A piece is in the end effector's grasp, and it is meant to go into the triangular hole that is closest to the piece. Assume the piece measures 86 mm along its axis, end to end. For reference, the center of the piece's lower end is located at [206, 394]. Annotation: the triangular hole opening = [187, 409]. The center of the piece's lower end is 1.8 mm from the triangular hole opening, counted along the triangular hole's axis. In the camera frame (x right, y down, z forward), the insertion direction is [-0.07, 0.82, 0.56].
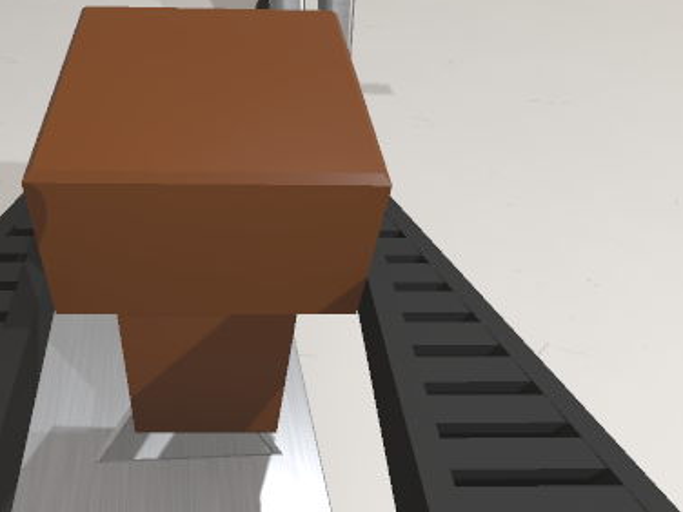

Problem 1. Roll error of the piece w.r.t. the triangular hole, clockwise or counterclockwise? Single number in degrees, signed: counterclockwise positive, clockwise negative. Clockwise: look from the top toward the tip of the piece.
-3

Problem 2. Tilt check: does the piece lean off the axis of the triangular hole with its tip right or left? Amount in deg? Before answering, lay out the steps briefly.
Tip at [206, 394]
50 mm back along its center line: [208, 250]
If it were straight, that would be at [220, 228]
The difference has a component of 10.7 px left
At about 5.56 px/mm, that's 10.7 / 5.56 = 1.9 mm
Its top leans asin(1.9 / 50) = 2° that way, so its tip points right
Answer: Right, 2°

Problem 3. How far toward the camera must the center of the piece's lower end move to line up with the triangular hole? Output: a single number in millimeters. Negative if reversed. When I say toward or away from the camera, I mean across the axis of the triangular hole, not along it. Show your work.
Tip at [206, 394], triangular hole at [187, 409]
Gap along the axis ≈ 1.8 mm
Pushed straight in, it lands at [206, 399]
Its miss has a component of 10.6 px away from the camera
Scale that way ≈ 3.87 px/mm
Offset = 10.6 / 3.87 = 2.7 mm
Answer: 2.7

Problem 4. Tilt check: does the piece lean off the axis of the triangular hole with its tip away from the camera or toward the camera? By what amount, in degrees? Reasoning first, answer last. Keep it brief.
If it were straight, the piece would be seen about 35° from end-on
It's seen about 28° from end-on
Its top leans 35 - 28 = 7° toward the camera, so its tip points away from the camera
Answer: Away, 7°

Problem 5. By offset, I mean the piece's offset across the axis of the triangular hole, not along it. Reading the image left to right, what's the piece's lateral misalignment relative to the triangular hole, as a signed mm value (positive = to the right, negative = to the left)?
+4.2 mm

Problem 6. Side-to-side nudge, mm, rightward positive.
-4.2 mm

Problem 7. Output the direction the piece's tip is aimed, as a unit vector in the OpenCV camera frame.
[-0.03, 0.75, 0.66]

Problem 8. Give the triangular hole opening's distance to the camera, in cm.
15.0 cm
